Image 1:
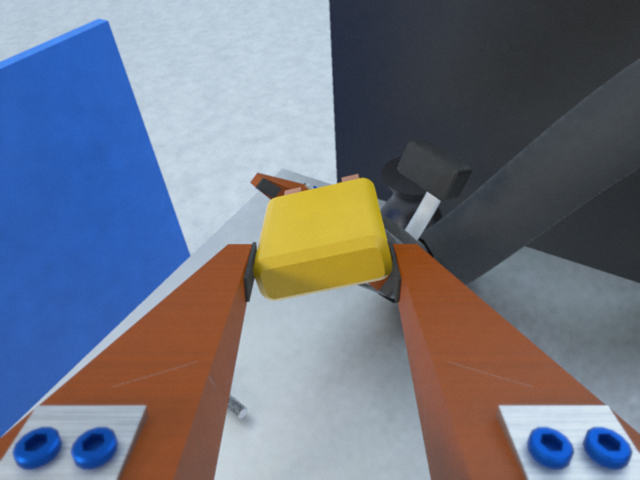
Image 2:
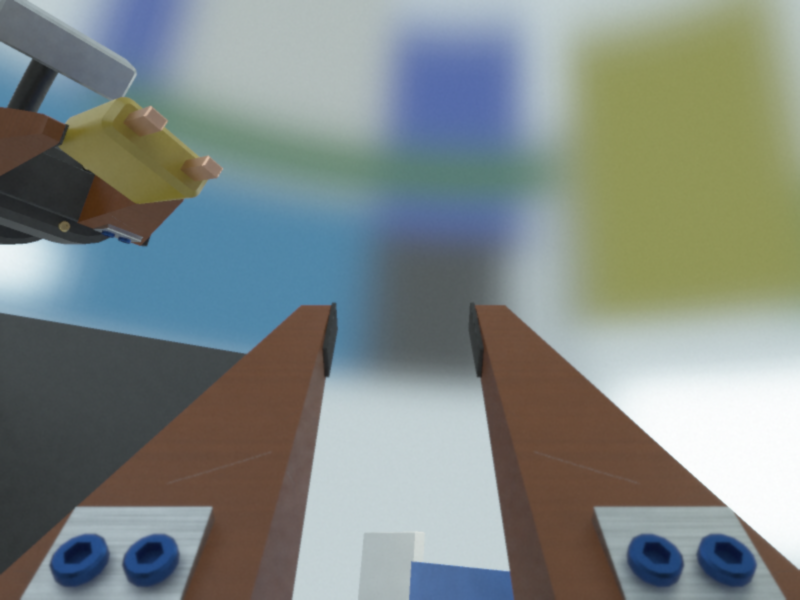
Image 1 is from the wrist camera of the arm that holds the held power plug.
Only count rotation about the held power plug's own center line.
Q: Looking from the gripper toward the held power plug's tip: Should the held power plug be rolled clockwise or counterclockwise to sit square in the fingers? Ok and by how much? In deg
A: clockwise, 13.9°

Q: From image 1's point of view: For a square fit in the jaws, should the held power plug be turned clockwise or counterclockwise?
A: clockwise

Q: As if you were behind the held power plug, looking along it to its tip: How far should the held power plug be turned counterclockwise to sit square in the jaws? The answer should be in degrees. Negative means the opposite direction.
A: -13.9
